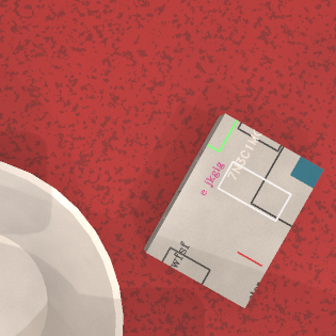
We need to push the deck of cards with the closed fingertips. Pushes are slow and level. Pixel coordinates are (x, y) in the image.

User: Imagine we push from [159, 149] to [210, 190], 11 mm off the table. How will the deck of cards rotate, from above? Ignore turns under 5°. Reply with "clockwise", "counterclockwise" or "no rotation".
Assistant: no rotation
